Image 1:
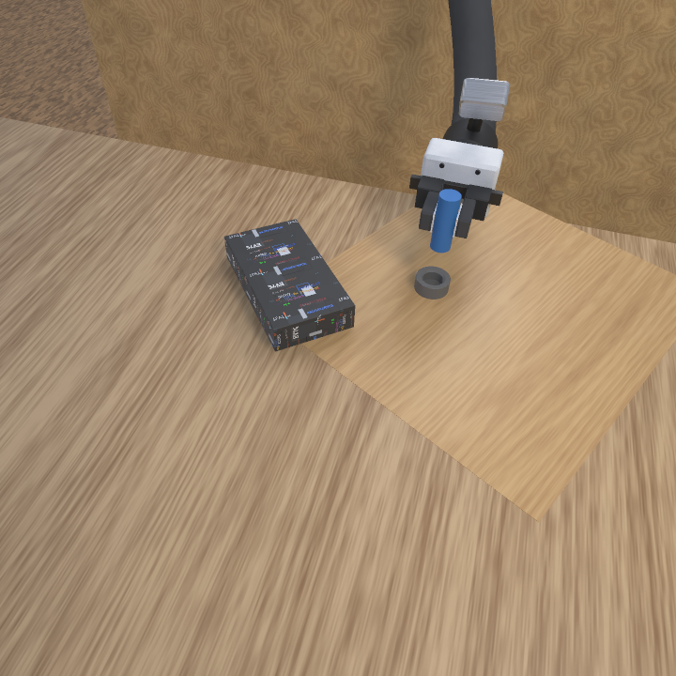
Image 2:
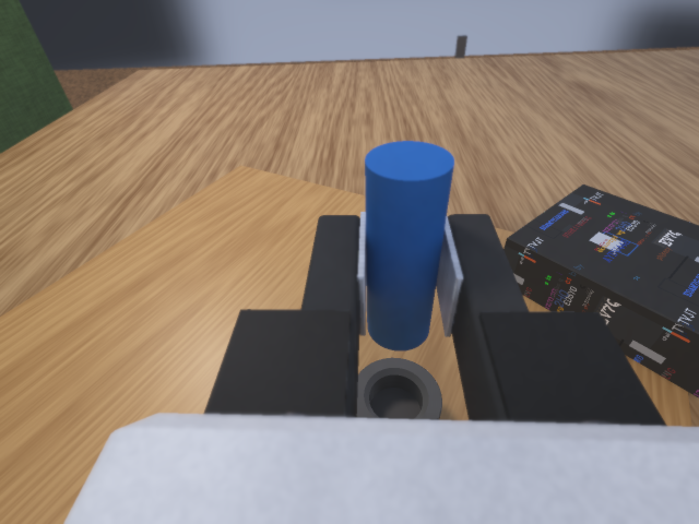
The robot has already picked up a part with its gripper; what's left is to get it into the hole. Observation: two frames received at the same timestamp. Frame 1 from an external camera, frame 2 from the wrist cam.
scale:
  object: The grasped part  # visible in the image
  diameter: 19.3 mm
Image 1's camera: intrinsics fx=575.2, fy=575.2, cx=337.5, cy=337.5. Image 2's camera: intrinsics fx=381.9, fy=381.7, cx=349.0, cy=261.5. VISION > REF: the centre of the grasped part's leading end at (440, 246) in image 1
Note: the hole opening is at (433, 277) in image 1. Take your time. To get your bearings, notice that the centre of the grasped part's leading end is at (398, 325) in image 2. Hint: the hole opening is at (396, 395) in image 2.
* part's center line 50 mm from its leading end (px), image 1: (449, 201)
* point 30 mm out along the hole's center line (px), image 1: (438, 253)
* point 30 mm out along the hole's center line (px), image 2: (399, 346)
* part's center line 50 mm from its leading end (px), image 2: (407, 183)
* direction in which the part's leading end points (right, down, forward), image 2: [0.04, 0.76, 0.65]
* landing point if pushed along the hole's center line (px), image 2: (393, 392)
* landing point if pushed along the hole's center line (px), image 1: (433, 278)
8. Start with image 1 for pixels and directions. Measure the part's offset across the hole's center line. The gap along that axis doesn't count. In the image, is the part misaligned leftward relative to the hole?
No
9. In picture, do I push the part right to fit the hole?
No
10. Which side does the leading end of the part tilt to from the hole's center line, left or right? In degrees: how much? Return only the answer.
0 deg
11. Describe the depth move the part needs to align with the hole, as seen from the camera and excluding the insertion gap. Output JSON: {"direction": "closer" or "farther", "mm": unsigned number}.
{"direction": "farther", "mm": 1.1}
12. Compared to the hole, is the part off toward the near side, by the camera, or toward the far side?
Toward the near side, 1.1 mm.
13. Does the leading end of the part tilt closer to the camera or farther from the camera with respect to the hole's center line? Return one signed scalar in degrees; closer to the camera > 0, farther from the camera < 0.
0
